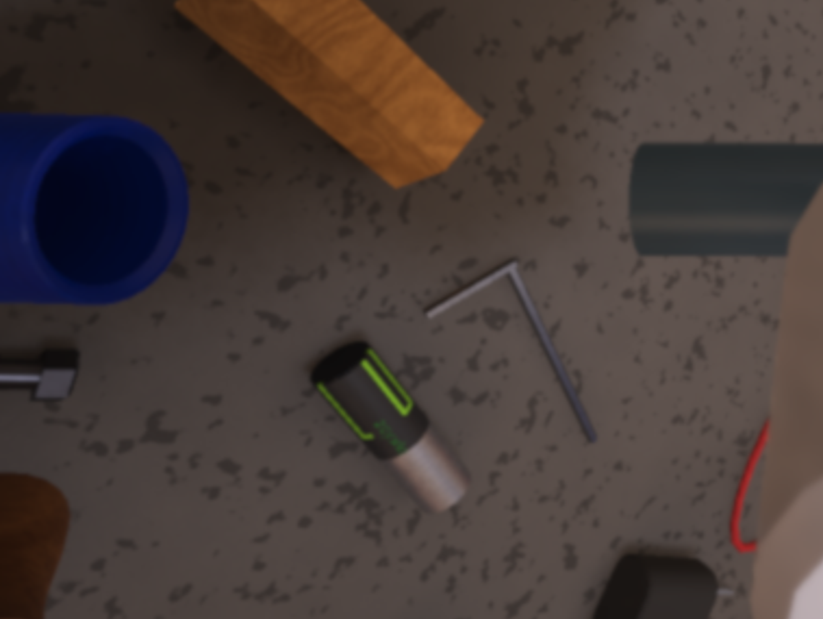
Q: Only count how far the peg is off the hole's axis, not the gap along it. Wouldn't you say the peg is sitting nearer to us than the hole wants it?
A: No

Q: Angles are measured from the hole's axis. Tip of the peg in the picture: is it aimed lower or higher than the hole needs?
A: lower

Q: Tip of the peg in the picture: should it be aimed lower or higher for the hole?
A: higher

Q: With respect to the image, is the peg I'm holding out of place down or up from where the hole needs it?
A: up

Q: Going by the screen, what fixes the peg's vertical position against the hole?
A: Bring it lower
